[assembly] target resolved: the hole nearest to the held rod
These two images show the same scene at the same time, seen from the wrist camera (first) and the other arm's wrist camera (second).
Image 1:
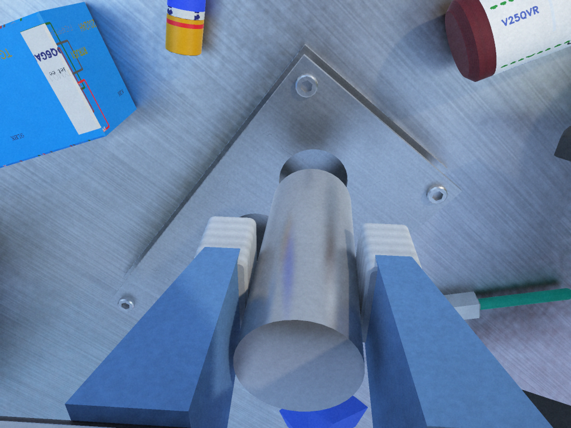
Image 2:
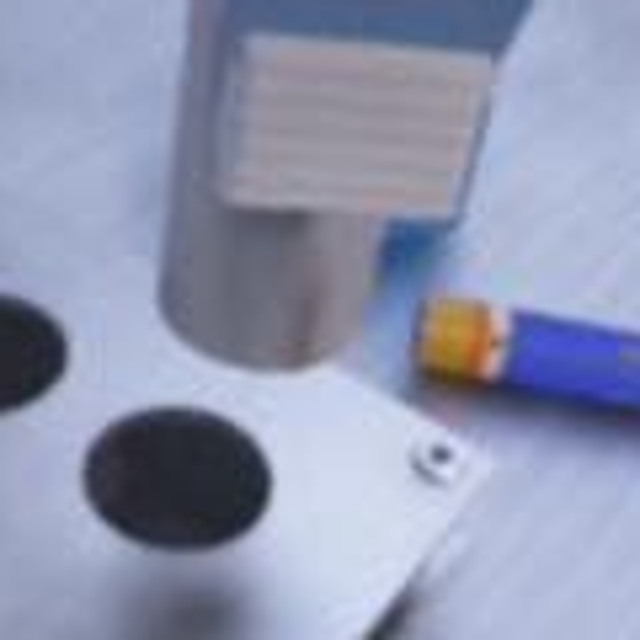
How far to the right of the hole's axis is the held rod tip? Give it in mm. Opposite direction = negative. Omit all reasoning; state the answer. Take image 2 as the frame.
+5.7
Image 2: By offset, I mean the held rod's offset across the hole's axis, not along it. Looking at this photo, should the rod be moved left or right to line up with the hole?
It should be moved left.
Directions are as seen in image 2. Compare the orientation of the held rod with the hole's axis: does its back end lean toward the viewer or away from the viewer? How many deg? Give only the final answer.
2° away
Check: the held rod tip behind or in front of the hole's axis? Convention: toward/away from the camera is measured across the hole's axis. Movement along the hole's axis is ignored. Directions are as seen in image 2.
Behind
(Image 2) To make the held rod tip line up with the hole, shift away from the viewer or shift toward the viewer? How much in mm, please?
1.5 mm toward
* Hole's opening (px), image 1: x=313, y=181
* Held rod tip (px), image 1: x=311, y=204
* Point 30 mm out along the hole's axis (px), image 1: x=313, y=234
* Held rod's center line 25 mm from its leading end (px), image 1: x=306, y=262
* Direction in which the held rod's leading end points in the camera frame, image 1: [0.09, -0.50, 0.86]
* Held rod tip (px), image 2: x=258, y=303
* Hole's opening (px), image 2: x=178, y=475
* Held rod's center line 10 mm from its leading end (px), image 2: x=273, y=219
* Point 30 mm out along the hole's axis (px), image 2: x=202, y=265
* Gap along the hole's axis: 25.0 mm
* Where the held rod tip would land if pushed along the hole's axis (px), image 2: x=231, y=472
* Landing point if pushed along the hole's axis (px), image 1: x=311, y=163
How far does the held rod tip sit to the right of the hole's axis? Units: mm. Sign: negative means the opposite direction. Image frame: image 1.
-0.4
